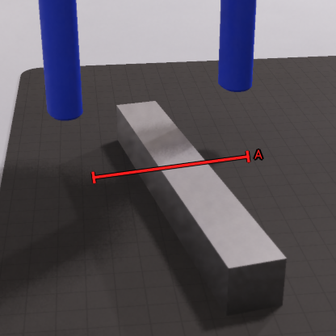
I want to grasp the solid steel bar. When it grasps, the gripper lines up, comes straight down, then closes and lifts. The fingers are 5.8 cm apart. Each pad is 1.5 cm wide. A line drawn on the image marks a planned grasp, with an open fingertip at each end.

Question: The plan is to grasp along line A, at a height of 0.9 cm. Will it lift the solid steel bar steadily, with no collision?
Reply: Yes
